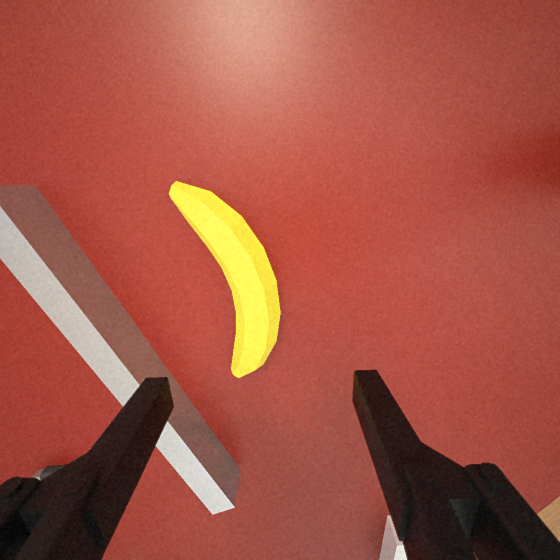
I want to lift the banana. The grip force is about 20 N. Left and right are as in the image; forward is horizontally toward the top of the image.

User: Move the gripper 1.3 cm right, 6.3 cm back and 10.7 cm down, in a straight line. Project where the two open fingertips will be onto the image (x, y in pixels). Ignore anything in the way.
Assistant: [246, 360] and [329, 357]

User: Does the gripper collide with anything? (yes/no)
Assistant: yes
